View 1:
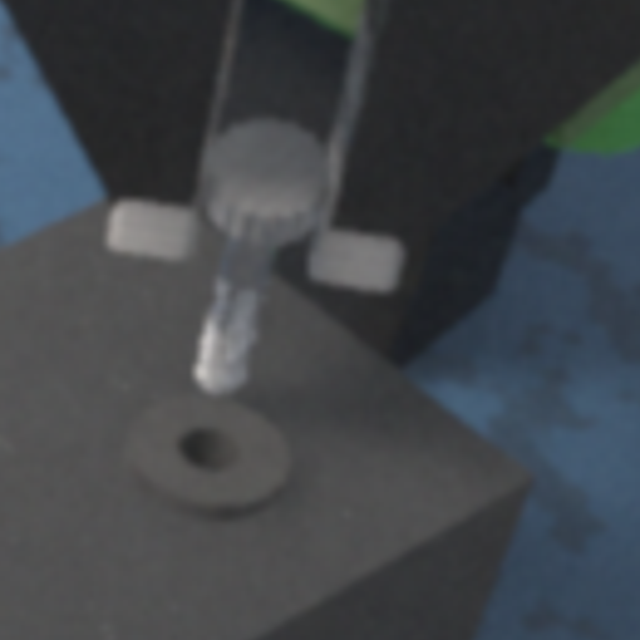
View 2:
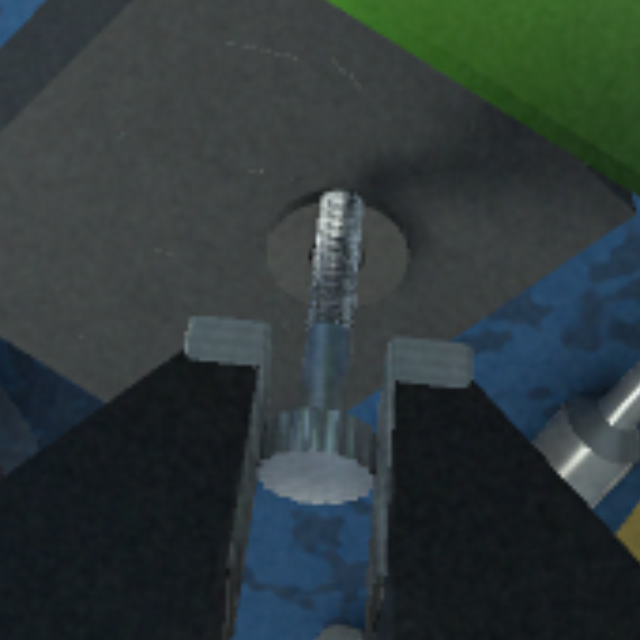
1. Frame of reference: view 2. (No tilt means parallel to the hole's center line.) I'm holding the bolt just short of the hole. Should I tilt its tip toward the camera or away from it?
Away from the camera.
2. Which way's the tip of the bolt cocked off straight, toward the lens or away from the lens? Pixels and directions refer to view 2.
Toward
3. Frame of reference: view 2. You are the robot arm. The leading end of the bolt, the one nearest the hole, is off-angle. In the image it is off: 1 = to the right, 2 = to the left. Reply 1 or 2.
1
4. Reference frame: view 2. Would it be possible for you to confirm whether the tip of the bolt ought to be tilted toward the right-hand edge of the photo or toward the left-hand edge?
It ought to be tilted toward the left-hand edge.
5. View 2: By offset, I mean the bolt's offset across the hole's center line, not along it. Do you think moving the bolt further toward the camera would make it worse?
Yes
